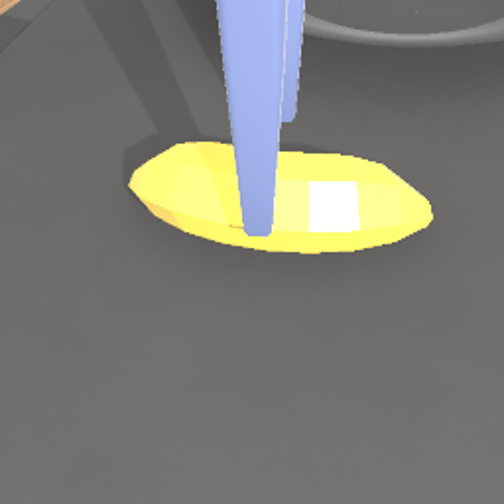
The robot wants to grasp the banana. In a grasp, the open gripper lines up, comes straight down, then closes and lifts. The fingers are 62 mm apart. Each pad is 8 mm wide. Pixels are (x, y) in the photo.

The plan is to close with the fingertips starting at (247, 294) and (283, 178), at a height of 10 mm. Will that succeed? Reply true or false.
true
